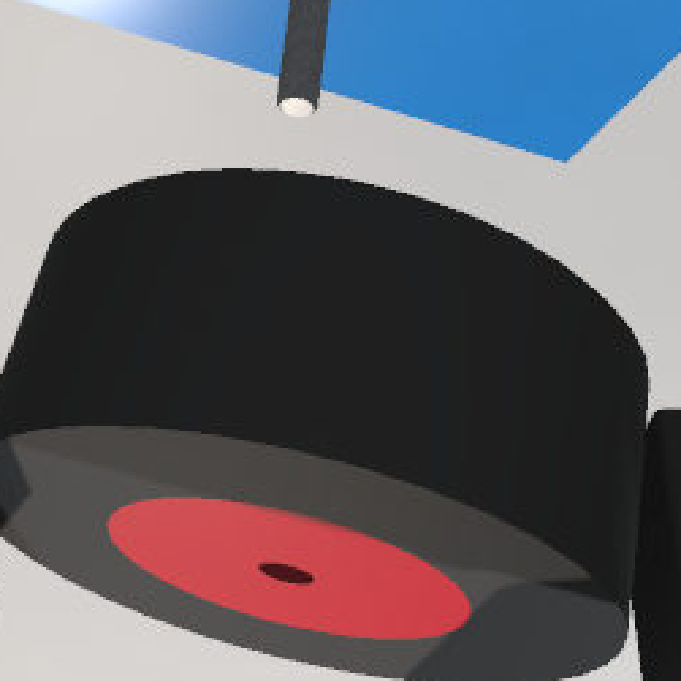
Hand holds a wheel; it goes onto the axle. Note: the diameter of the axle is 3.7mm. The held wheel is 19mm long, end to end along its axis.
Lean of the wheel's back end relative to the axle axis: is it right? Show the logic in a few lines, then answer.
Leading end at (341, 333)
10 mm back along its center line: (312, 456)
If it were straight, that would be at (329, 458)
The difference has a component of 17.0 px left
At about 13.81 px/mm, that's 17.0 / 13.81 = 1.2 mm
Its back end leans asin(1.2 / 10) = 7° that way, so its leading end points right
=> No
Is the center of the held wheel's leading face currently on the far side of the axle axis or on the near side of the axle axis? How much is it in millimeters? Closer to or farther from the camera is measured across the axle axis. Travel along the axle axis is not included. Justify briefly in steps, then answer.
Leading end at (341, 333), axle at (296, 107)
Gap along the axis ≈ 22.5 mm
Pushed straight on, it lands at (362, 94)
Its miss has a component of 19.7 px to the near side
Scale that way ≈ 6.61 px/mm
Offset = 19.7 / 6.61 = 3.0 mm
=> 3.0 mm to the near side
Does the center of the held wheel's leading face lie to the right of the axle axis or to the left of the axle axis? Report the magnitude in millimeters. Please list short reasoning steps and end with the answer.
Leading end at (341, 333), axle at (296, 107)
Gap along the axis ≈ 22.5 mm
Pushed straight on, it lands at (362, 94)
Its miss has a component of 63.8 px right
Scale that way ≈ 11.52 px/mm
Offset = 63.8 / 11.52 = 5.5 mm
=> 5.5 mm right
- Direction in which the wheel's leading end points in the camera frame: [0.22, -0.78, 0.58]
